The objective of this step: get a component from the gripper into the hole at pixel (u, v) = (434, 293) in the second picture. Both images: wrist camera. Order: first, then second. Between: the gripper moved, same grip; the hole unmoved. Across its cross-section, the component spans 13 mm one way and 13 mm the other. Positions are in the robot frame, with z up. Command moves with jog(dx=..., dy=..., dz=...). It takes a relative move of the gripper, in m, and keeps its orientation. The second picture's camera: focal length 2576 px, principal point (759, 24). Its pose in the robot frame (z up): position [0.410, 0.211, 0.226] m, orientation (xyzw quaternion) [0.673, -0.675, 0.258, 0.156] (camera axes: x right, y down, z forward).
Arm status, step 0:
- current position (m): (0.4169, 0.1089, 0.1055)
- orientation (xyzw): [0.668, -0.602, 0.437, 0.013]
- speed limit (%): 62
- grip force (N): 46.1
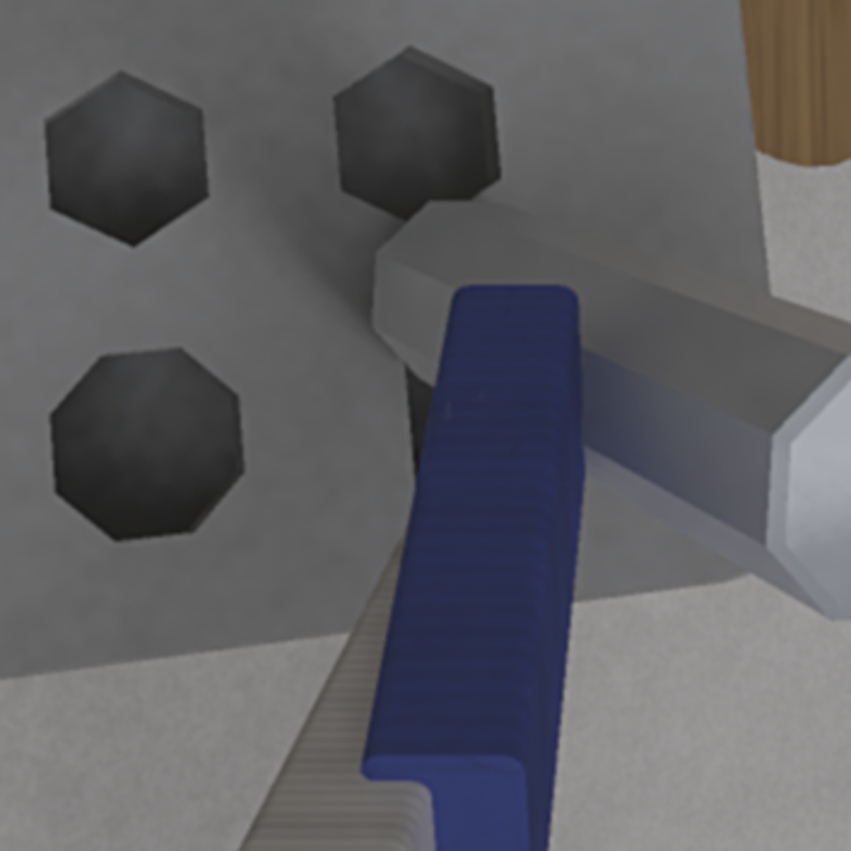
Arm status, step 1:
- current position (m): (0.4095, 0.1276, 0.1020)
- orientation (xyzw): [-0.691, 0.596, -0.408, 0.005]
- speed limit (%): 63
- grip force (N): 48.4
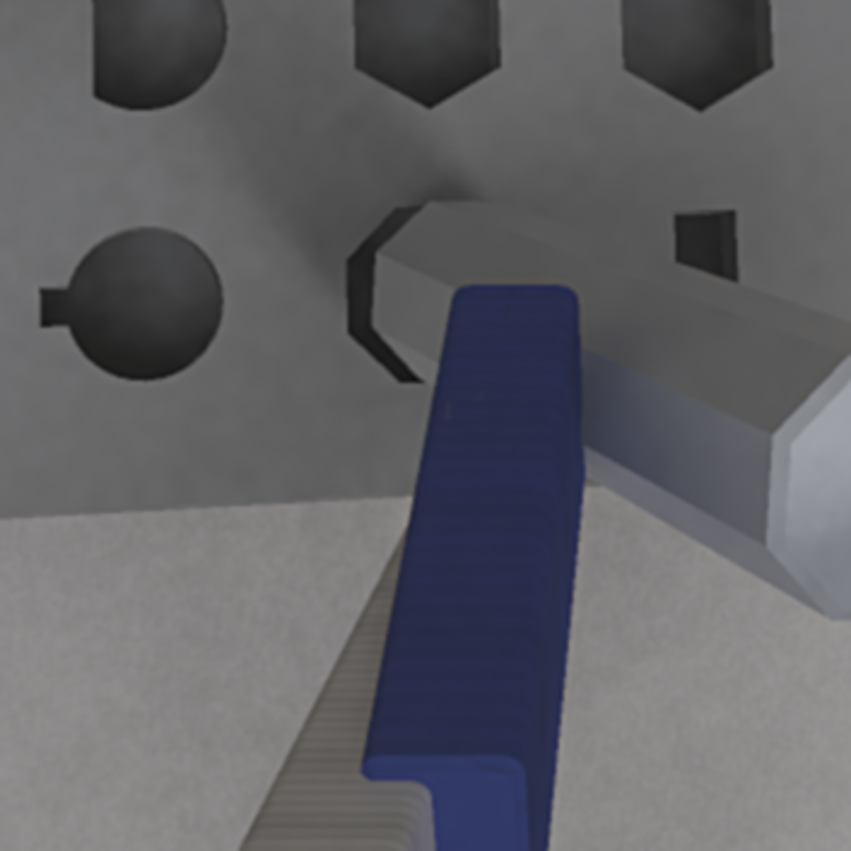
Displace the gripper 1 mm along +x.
jog(dx=0.0010, dy=0.0000, dz=0.0000)

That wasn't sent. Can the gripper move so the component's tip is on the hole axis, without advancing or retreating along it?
jog(dx=-0.0001, dy=0.0008, dz=-0.0003)

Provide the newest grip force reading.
48.4 N
